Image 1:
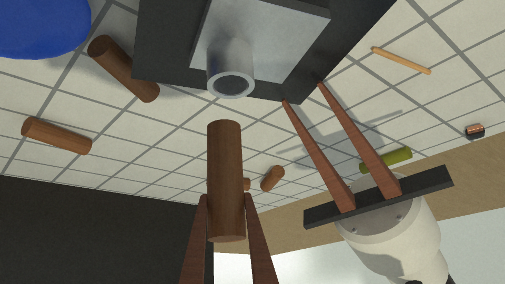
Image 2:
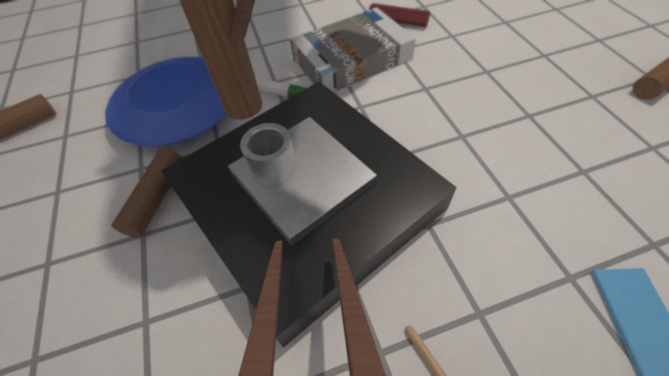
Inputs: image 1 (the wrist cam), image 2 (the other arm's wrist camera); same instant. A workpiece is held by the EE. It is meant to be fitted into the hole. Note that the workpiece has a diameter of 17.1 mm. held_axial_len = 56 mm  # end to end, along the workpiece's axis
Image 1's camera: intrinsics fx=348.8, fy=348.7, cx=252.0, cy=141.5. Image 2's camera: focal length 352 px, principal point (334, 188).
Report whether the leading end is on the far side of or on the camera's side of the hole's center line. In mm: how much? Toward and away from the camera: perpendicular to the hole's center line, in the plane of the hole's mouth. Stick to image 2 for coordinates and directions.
far side, 2 mm

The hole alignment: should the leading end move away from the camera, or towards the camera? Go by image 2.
towards

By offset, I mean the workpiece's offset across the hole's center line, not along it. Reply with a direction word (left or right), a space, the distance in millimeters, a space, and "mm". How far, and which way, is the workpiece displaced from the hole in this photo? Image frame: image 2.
left 5 mm

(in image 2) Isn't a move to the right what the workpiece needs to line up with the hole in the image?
Yes
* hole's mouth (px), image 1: (230, 86)
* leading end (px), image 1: (223, 127)
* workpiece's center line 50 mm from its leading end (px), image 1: (226, 226)
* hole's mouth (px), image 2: (265, 141)
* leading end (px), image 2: (243, 106)
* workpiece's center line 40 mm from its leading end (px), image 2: (214, 21)
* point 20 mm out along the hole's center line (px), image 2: (256, 111)
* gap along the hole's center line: 23 mm
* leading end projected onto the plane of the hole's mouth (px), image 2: (255, 141)
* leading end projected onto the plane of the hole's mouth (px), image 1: (222, 89)

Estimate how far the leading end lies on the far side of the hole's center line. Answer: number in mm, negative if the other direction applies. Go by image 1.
2

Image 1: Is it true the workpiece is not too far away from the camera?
No

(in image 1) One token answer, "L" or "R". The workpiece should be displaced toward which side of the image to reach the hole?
R

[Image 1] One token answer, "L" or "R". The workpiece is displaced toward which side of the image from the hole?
L
